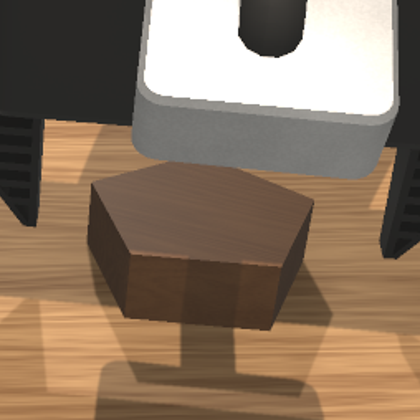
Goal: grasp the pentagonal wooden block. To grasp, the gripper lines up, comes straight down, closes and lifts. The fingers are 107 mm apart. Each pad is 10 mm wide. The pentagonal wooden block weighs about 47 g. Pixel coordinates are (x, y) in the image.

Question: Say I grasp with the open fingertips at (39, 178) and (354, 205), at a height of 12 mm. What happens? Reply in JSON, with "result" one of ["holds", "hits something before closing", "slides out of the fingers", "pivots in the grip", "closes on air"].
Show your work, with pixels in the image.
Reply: Way in: clear.
The fingers overlap it by 12 mm from their tips.
They meet a corner or a slope.
That's too steep for friction to hold.
Answer: {"result": "slides out of the fingers"}
